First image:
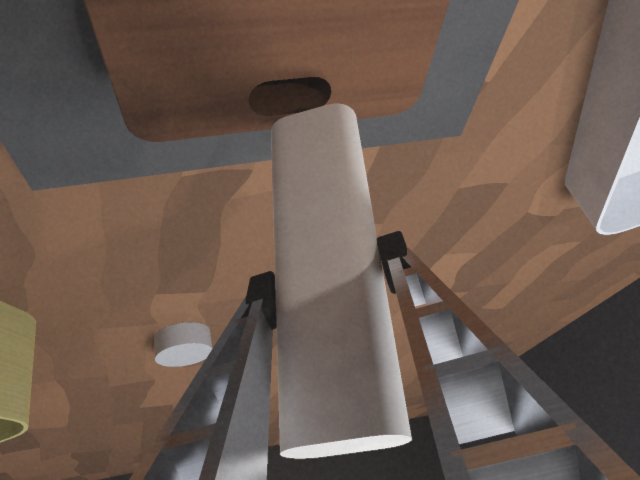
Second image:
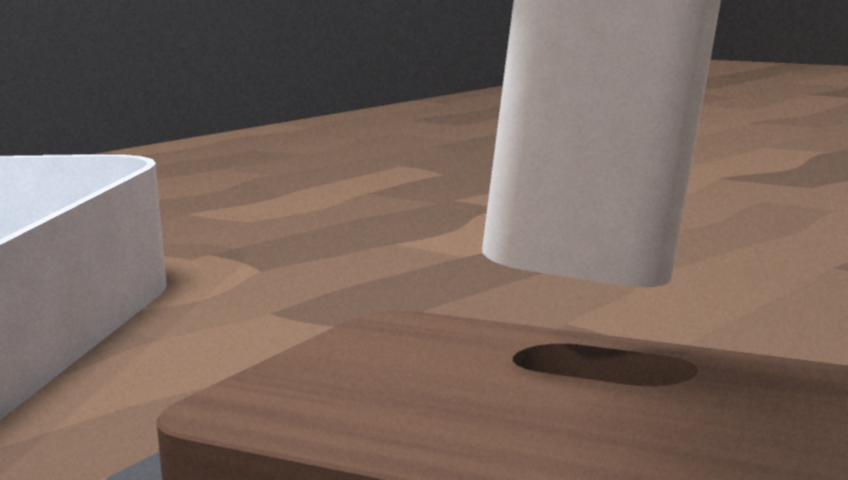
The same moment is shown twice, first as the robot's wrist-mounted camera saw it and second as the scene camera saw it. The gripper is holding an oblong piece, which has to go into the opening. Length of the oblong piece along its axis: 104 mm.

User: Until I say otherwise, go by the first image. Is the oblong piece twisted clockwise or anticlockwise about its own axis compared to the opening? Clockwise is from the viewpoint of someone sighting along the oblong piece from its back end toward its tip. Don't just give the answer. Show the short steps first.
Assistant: Across its tip, its midline runs from (272, 138) to (355, 115)
Matched to the opening, that would run from (269, 126) to (355, 127)
So it's rolled about 21° anticlockwise
So: anticlockwise

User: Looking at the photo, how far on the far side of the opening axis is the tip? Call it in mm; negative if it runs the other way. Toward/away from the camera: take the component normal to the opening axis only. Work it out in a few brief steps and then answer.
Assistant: The first image: tip at (313, 126), opening at (290, 97)
The second image: tip at (576, 262), opening at (603, 363)
Let g be the gap along the axis, d the offset away from the first image's camera, and s the offset to the right in the first image
s ≈ 4.2 mm
In the first image it looks 11.8 mm out along the axis: 0.66 g + 0.75 d - 0.01 s = 11.8
In the second image it looks 16.0 mm out along the axis: 0.95 g + 0.32 d + 0.04 s = 16.0
Solving: g = 16.1 mm, d = 1.6 mm
So: 1.6

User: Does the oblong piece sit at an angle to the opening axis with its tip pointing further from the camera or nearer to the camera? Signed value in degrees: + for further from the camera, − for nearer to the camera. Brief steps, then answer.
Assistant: If it were straight, the oblong piece would be seen about 45° from end-on
It's seen about 43° from end-on
Its back end leans 45 - 43 = 2° nearer to the camera, so its tip points further from the camera
So: 2

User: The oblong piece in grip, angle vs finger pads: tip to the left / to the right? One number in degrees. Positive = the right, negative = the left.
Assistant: 6

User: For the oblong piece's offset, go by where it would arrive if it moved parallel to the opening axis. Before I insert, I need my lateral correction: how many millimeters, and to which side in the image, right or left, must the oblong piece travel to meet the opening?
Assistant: 4.2 mm, left

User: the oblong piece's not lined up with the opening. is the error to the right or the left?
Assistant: to the right

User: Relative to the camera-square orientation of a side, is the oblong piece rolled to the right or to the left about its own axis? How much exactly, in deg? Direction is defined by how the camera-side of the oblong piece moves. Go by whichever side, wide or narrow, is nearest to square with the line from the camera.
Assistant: 13° left
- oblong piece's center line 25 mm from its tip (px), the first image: (318, 182)
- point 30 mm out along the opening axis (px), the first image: (310, 156)
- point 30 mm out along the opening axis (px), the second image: (600, 179)
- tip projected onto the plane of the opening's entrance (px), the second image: (578, 359)
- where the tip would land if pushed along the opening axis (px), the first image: (302, 96)

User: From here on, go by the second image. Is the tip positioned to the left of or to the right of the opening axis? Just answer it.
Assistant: left

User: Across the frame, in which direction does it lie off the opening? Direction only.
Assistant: left
